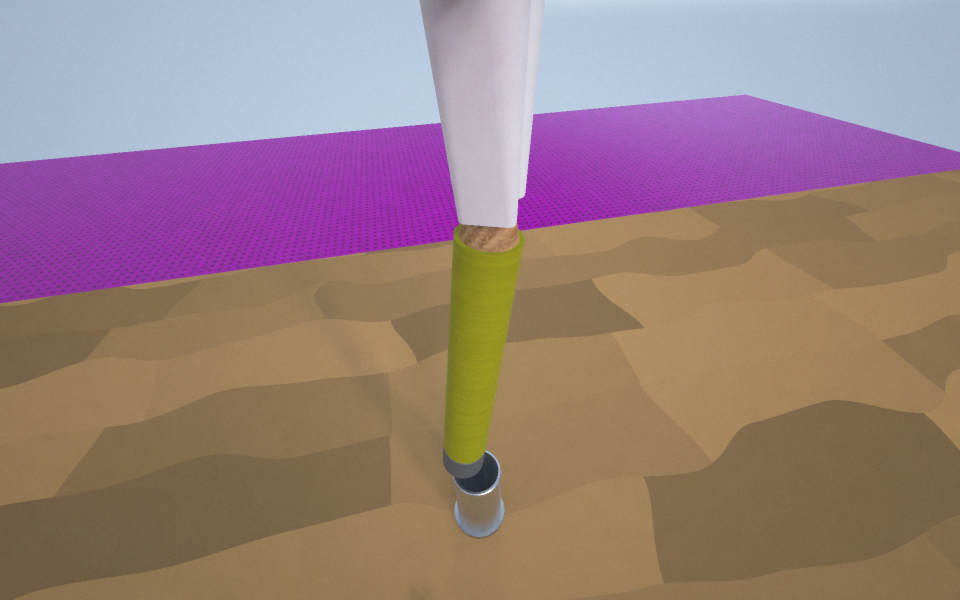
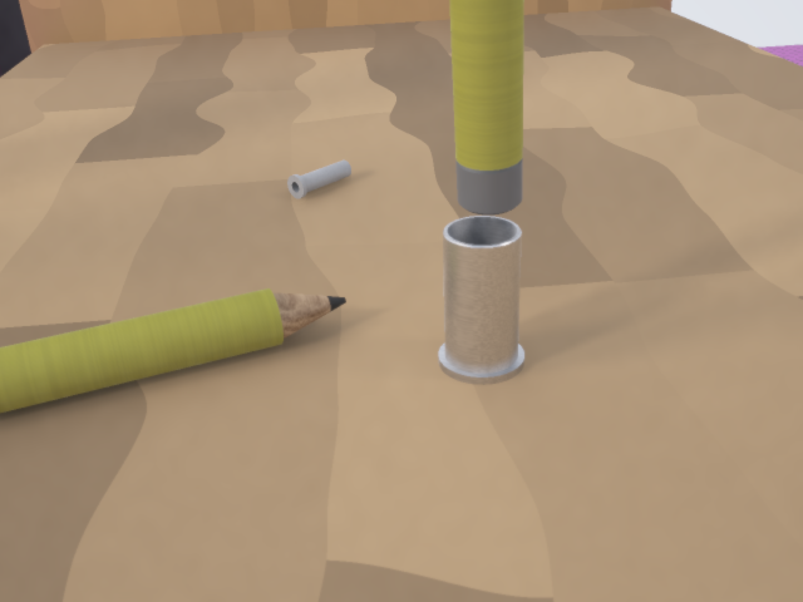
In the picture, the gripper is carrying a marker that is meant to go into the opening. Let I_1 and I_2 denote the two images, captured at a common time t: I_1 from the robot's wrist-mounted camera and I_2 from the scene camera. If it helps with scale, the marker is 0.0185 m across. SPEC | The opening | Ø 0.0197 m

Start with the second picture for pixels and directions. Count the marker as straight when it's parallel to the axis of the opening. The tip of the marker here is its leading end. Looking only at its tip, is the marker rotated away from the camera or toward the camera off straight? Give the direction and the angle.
Away from the camera, 6.3°

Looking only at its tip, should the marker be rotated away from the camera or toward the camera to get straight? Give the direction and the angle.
Toward the camera, 6.3°

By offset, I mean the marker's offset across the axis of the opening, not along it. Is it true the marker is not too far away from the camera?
No

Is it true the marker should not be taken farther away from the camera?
Yes

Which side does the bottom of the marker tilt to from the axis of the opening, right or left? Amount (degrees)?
right, 1.4°
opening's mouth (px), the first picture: (477, 470)
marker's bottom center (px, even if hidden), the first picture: (463, 459)
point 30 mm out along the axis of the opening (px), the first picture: (474, 434)
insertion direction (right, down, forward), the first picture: [0.03, 0.78, 0.63]
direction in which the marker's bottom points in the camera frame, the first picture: [-0.08, 0.76, 0.64]
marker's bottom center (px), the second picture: (489, 201)
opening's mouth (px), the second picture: (482, 230)
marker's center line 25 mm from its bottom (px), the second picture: (488, 118)
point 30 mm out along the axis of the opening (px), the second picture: (482, 126)
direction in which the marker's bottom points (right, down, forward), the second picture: [0.07, 0.82, 0.56]
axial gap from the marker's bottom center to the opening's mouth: 6.4 mm
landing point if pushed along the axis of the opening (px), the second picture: (489, 221)
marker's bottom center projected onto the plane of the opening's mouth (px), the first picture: (463, 466)
